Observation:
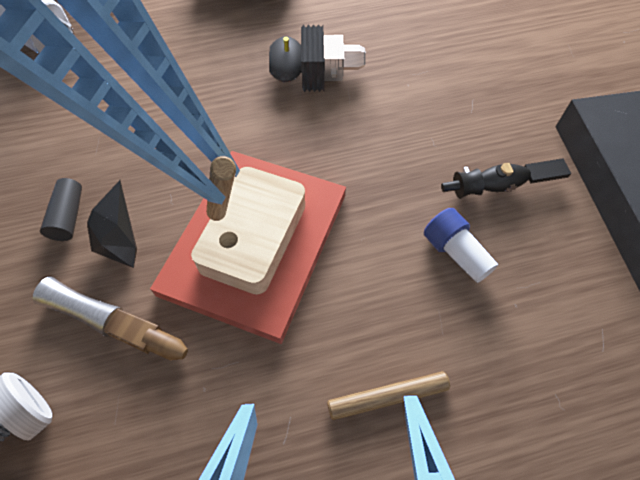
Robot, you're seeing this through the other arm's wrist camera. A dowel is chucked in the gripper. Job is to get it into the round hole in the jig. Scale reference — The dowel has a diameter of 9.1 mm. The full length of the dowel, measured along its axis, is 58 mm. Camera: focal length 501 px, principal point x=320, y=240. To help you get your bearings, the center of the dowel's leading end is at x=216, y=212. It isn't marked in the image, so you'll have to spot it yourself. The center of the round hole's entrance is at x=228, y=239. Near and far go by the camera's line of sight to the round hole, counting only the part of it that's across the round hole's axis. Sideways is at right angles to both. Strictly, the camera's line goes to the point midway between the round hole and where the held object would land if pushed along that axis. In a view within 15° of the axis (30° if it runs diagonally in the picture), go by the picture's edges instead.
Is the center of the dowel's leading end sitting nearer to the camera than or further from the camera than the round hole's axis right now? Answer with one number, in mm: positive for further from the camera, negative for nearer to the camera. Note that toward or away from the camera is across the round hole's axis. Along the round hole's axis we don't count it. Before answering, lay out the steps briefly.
Lower end at x=216, y=212, round hole at x=228, y=239
Gap along the axis ≈ 26.0 mm
Pushed straight in, it lands at x=225, y=239
Its miss has a component of 1.6 px further from the camera
Scale that way ≈ 1.7 px/mm
Offset = 1.6 / 1.7 = 0.9 mm
Answer: 0.9
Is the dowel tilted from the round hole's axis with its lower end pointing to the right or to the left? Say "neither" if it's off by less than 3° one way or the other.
Left
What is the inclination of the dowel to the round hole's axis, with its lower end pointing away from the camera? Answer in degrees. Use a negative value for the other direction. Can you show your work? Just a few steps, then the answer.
Lower end at x=216, y=212
50 mm back along its center line: x=222, y=175
If it were straight, that would be at x=192, y=141
The difference has a component of 35.4 px nearer to the camera
At about 2.12 px/mm, that's 35.4 / 2.12 = 16.7 mm
Its top leans asin(16.7 / 50) = 20° that way, so its lower end points further from the camera
Answer: 20
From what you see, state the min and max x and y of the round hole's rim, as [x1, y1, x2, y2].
[218, 231, 238, 248]
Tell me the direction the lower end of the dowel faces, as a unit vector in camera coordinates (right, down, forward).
[-0.24, 0.22, 0.95]
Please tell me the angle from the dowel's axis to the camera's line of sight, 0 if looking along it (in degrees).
16
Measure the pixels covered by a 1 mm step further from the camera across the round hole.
1.7
